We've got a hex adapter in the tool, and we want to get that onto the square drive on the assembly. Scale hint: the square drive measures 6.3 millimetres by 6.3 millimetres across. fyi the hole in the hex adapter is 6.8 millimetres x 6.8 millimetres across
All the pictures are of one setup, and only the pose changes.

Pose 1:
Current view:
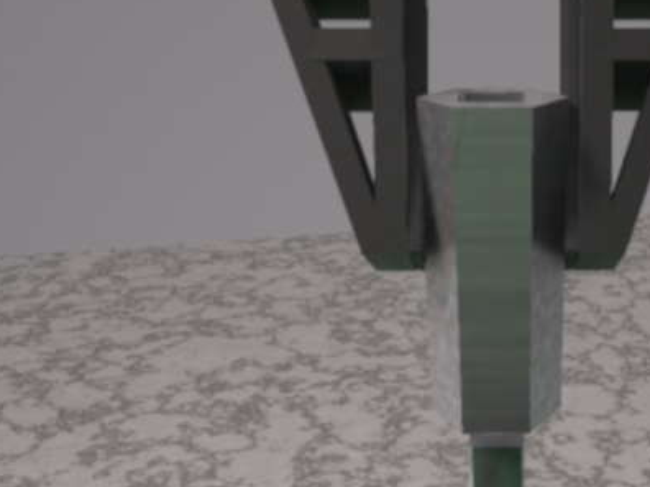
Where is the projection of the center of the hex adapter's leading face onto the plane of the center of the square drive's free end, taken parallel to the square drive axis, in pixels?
(496, 433)

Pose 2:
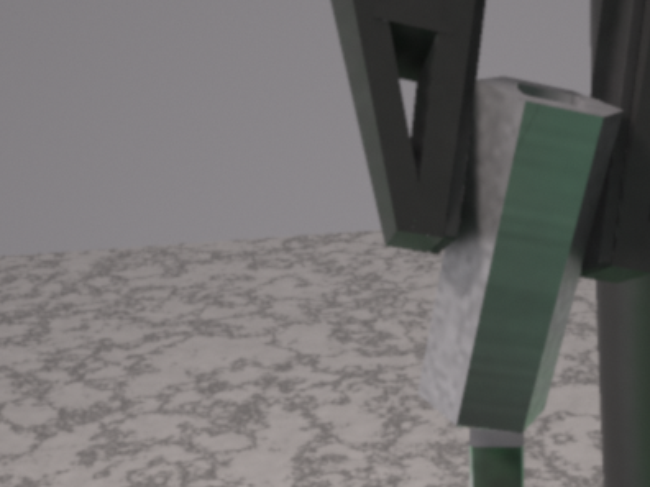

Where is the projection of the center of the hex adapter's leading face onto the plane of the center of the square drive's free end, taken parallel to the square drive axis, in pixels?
(482, 436)

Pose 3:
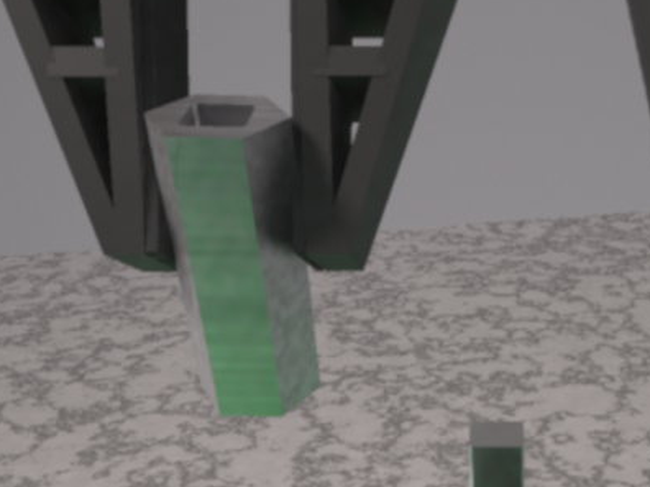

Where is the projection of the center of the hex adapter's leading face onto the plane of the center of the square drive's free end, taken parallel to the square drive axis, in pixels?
(262, 397)

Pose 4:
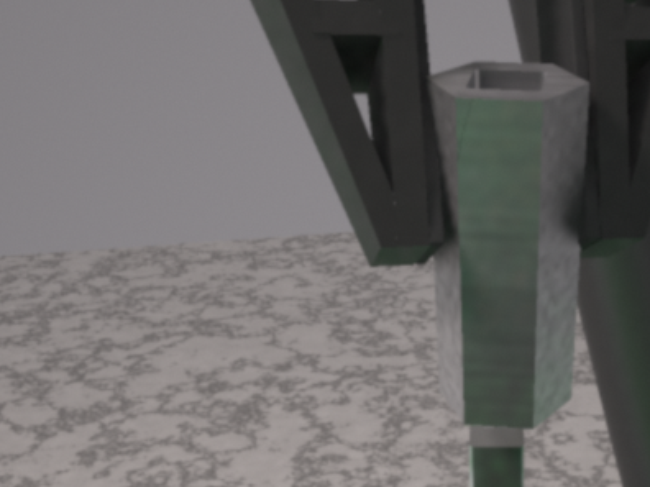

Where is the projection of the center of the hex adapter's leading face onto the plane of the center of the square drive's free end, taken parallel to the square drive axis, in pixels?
(505, 442)

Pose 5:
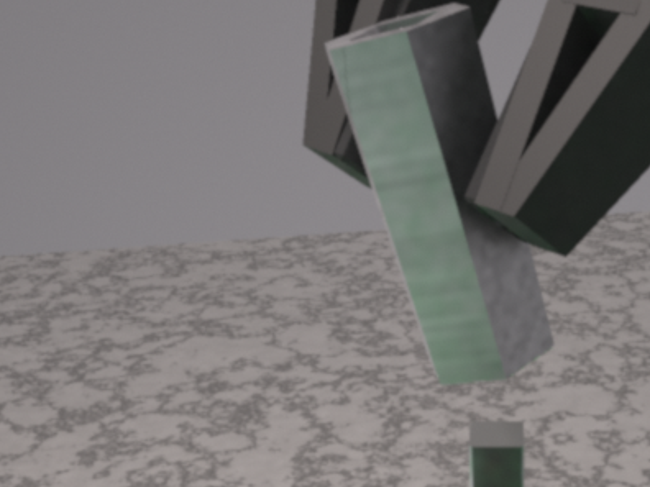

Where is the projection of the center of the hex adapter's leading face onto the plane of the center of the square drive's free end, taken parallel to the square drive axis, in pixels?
(492, 441)

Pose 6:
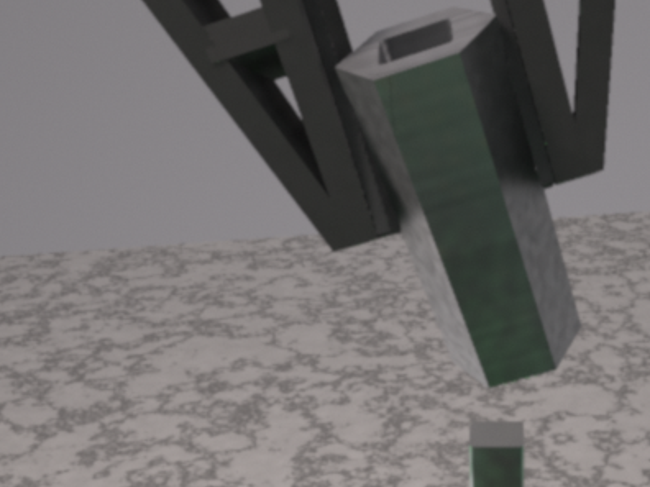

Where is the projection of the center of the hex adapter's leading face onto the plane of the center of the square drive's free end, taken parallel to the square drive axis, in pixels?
(517, 433)
